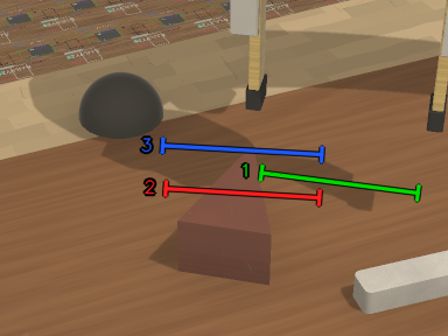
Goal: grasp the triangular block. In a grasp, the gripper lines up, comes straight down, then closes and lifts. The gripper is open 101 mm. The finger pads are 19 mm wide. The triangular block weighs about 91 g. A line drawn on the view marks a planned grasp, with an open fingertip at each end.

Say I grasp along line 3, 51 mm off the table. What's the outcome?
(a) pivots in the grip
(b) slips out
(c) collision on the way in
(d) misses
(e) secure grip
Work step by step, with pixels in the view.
Open fingertips: [162, 145] and [321, 154]
Way in: clear.
Between the pads: nothing. They close 11 mm short of it.
Answer: d
